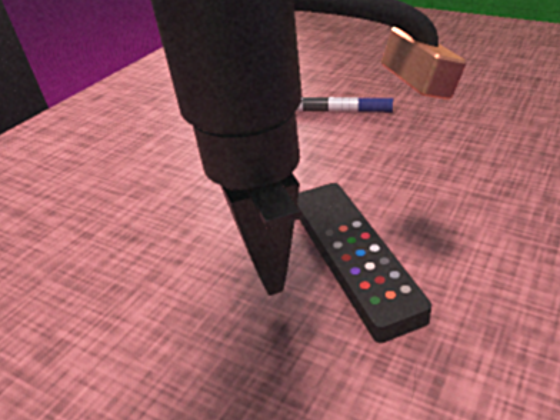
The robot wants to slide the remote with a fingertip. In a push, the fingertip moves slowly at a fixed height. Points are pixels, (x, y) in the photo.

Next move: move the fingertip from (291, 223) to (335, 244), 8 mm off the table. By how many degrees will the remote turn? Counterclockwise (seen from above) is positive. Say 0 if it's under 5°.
-11
